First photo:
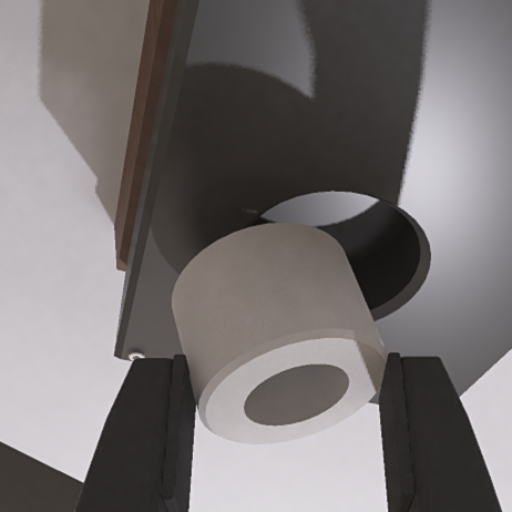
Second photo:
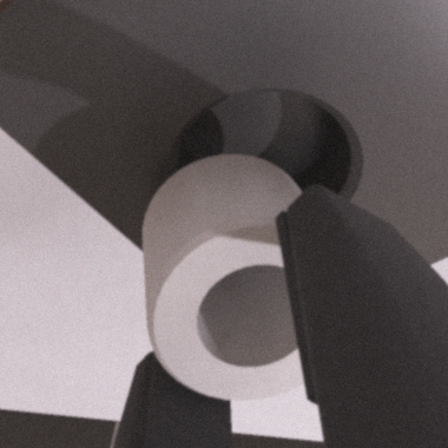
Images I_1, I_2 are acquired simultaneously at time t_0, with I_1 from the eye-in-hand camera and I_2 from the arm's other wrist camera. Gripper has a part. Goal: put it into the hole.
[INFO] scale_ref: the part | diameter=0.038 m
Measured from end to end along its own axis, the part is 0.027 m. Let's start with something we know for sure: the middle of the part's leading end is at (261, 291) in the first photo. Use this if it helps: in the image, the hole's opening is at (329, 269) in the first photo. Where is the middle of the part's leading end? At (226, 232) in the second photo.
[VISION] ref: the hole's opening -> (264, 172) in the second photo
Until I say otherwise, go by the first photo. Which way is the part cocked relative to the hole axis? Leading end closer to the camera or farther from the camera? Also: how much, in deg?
closer, 1°
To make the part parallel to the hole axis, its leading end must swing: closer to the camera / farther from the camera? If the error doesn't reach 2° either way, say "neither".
neither
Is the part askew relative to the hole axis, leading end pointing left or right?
left
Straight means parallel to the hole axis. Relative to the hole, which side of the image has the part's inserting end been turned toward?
Left
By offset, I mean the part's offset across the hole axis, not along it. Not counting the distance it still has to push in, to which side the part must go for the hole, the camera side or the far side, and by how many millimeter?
To the far side, 1 mm.
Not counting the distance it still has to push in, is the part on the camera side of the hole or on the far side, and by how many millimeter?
On the camera side, 1 mm.
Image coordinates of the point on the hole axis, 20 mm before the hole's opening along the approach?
(332, 345)
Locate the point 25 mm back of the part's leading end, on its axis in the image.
(294, 389)
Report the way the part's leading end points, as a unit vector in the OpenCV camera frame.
[-0.28, -0.85, 0.46]
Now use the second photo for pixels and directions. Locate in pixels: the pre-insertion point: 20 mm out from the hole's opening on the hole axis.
(276, 239)
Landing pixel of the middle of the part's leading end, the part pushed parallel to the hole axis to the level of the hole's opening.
(225, 211)
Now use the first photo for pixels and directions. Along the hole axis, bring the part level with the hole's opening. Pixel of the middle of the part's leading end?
(262, 267)
